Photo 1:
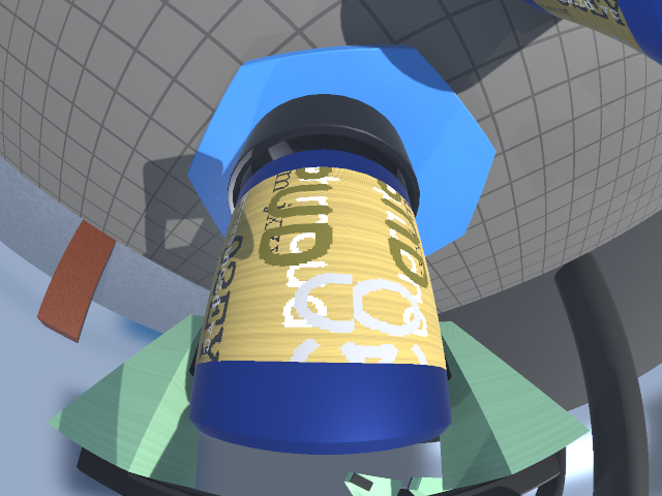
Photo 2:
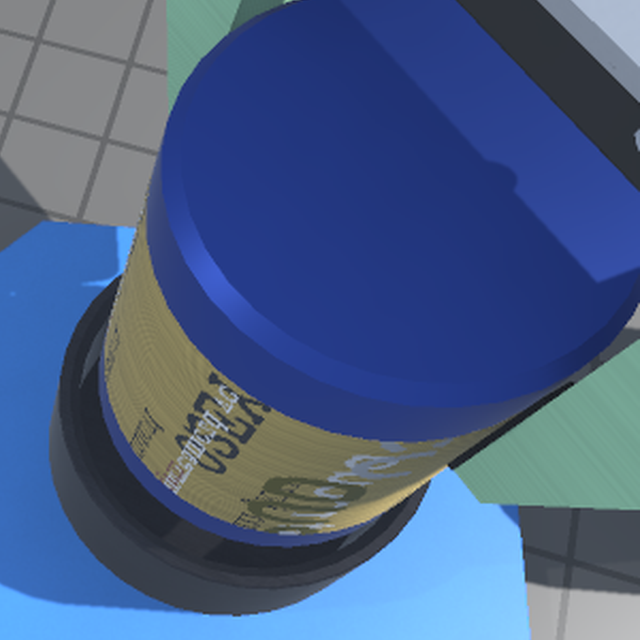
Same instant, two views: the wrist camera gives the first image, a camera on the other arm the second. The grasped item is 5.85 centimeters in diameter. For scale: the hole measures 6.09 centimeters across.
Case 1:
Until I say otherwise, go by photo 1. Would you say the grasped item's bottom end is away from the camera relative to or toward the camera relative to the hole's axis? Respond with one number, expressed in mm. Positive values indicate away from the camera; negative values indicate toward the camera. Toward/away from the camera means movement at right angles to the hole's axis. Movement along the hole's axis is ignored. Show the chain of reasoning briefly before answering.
Photo 1: leading end at (323, 220), hole at (323, 213)
Photo 2: leading end at (262, 389), hole at (248, 402)
Let g be the gap along the axis, d the offset away from photo 1's camera, and s the offset to the right in photo 1
s ≈ 0.3 mm
In photo 1 it looks 2.6 mm out along the axis: 0.72 g + 0.7 d = 2.6
In photo 2 it looks 3.1 mm out along the axis: 0.45 g - 0.82 d - 0.34 s = 3.1
Solving: g = 4.8 mm, d = -1.3 mm
Final answer: -1.3
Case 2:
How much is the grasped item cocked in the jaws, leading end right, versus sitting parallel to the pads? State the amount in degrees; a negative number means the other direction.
0
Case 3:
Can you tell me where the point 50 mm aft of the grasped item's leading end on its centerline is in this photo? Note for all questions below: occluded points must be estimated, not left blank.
(320, 375)
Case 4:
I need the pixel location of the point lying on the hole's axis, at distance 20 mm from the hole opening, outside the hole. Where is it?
(321, 260)
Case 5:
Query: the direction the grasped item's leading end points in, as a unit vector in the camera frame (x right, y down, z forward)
[0.00, -0.80, 0.60]
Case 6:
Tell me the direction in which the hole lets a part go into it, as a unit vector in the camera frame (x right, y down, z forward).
[0.00, -0.80, 0.60]
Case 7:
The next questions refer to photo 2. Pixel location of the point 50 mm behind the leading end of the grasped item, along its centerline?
(364, 241)
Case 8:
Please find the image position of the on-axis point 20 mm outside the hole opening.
(279, 355)
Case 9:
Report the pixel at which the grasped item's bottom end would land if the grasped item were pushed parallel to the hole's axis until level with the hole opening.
(254, 399)
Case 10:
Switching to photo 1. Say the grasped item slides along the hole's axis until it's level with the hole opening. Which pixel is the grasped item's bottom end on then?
(323, 210)
